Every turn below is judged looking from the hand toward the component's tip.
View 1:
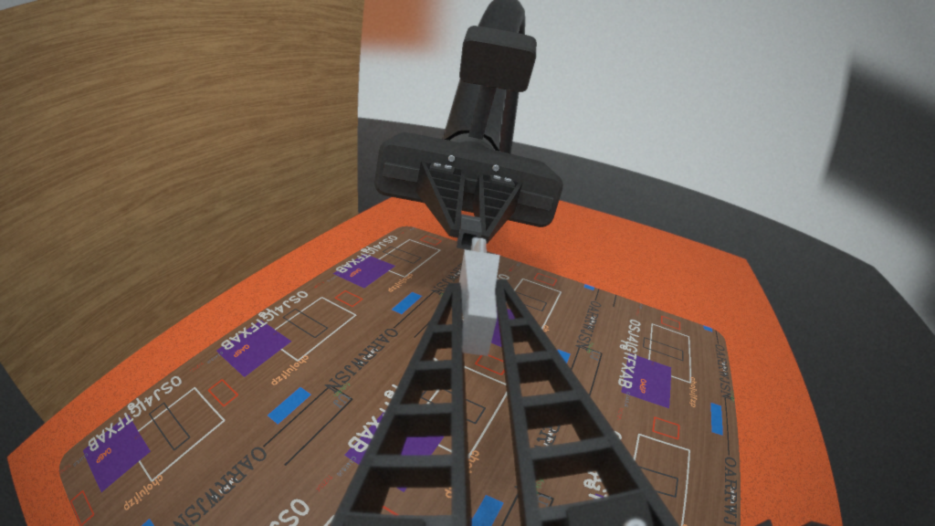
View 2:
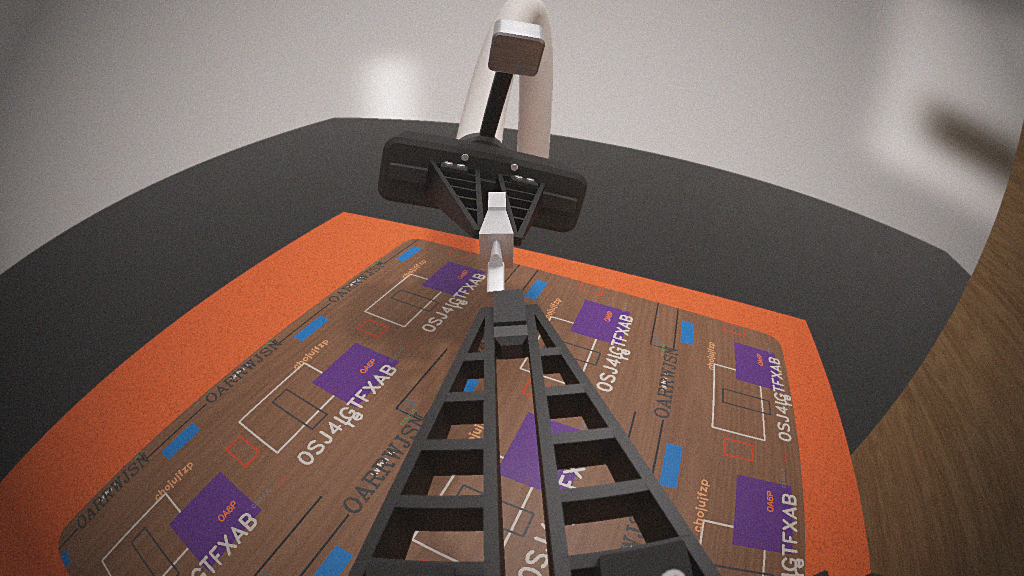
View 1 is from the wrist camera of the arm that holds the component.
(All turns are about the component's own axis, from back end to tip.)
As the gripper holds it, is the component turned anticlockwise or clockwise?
clockwise

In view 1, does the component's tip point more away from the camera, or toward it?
away

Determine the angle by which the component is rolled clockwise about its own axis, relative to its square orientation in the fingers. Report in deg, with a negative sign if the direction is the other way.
14
